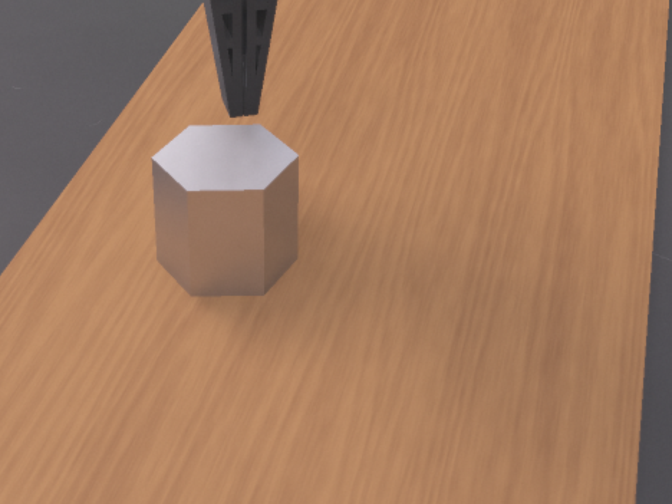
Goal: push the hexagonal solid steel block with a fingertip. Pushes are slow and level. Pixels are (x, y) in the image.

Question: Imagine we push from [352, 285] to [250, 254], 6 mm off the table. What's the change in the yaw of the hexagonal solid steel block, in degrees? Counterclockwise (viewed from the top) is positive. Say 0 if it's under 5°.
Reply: 0
